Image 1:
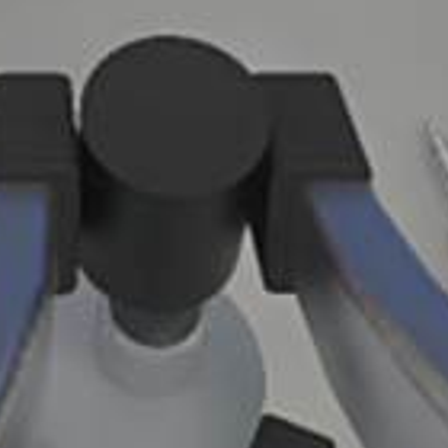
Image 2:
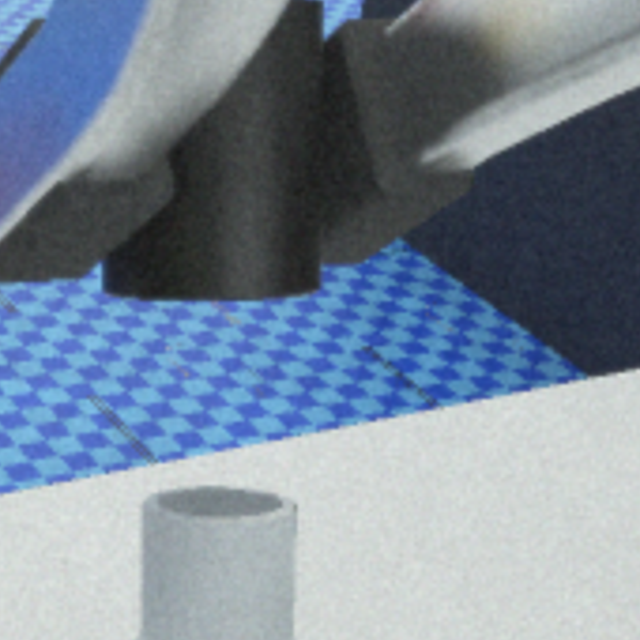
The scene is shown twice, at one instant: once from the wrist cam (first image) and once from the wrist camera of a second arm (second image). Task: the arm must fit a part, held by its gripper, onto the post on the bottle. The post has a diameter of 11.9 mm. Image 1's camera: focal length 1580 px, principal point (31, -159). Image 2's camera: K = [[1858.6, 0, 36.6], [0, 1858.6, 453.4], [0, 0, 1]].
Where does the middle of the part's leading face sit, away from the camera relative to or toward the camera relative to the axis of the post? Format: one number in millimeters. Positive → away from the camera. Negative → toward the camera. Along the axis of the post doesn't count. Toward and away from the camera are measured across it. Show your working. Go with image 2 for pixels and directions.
Image 2: leading end at (210, 292), post at (219, 502)
Image 1: leading end at (155, 235), post at (155, 302)
Let g be the gap along the axis, d the offset away from image 2's camera, and s the offset to the right in image 2
s ≈ -0.9 mm
In image 2 it looks 15.6 mm out along the axis: 0.97 g + 0.22 d = 15.6
In image 1 it looks 6.0 mm out along the axis: 0.43 g + 0.87 d - 0.24 s = 6.0
Solving: g = 16.4 mm, d = -1.5 mm
Final answer: -1.5
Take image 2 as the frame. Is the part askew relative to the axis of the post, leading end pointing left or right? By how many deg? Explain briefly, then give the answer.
Leading end at (210, 292)
10 mm back along its center line: (210, 156)
If it were straight, that would be at (213, 156)
The difference has a component of 2.9 px left
At about 13.69 px/mm, that's 2.9 / 13.69 = 0.2 mm
Its rear end leans asin(0.2 / 10) = 1° that way, so its leading end points right
Final answer: Right, 1 degree
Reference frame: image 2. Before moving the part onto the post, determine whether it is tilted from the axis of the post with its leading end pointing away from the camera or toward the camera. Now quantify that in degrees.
Toward, 2 degrees
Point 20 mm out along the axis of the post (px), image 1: (174, 209)
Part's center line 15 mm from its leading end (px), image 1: (168, 150)
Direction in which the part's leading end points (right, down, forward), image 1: [-0.02, 0.68, 0.73]
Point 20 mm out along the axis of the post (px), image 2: (224, 241)
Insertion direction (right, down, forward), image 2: [0.00, 0.98, 0.20]
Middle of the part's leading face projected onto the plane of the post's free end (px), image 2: (206, 506)
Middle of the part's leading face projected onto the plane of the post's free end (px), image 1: (141, 309)
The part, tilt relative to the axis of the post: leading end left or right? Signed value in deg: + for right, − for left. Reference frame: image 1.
1
